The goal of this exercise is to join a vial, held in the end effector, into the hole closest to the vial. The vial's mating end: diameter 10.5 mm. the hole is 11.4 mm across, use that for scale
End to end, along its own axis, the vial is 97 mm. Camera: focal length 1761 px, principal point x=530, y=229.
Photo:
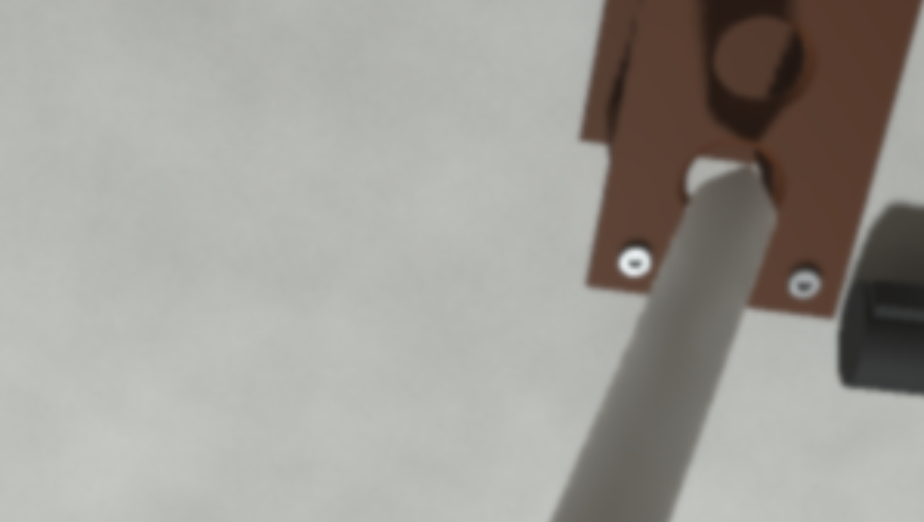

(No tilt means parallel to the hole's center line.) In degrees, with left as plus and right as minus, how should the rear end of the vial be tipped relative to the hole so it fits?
-17°
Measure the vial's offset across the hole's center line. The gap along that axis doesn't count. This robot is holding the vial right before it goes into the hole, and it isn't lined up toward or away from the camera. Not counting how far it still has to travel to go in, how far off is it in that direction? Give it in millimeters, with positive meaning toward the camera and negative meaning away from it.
+3.6 mm
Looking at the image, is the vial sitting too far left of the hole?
No
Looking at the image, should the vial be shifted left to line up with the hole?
Yes
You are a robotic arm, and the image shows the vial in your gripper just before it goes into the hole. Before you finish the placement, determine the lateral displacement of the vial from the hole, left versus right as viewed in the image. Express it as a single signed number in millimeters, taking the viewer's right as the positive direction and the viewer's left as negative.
+2.1 mm
